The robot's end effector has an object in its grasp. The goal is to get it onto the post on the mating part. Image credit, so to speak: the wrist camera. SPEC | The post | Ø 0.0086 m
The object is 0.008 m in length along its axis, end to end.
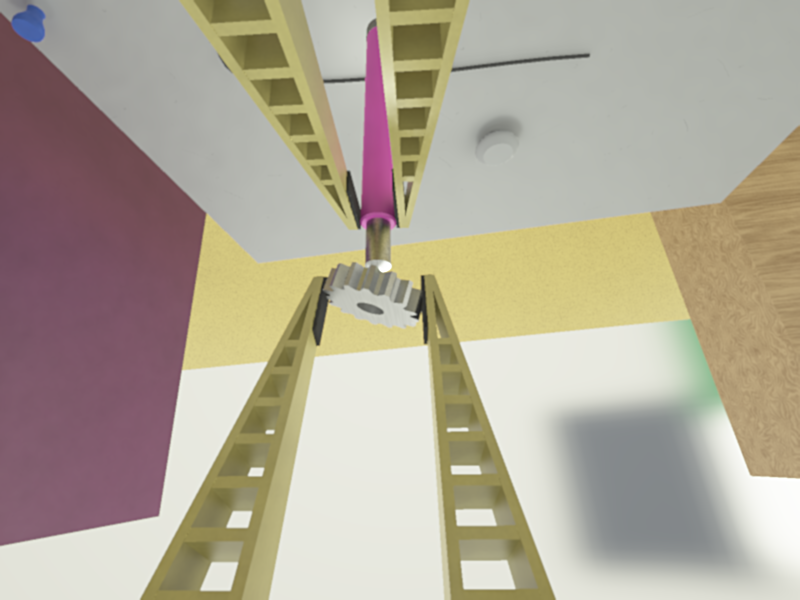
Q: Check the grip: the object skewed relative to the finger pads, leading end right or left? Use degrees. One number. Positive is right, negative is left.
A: +16

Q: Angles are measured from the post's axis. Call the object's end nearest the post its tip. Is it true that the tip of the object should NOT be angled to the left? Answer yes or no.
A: no

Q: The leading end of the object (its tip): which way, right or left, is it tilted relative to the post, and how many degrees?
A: Right, 16°

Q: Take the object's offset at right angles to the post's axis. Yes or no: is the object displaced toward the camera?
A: Yes

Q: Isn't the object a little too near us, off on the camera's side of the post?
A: Yes

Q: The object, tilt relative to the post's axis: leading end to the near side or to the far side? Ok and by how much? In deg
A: 2° to the near side

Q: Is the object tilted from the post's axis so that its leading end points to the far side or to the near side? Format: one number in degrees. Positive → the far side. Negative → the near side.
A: -2
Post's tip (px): (377,266)
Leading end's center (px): (377,287)
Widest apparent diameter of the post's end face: 26 px
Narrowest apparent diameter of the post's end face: 12 px
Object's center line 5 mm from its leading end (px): (372,301)
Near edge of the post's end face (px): (377,259)
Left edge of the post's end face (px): (364,265)
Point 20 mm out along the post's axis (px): (377,323)
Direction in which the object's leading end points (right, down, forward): [0.27, -0.90, 0.34]
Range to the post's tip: 12.8 cm
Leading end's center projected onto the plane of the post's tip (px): (377,263)
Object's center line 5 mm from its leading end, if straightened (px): (377,301)
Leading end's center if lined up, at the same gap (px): (377,289)
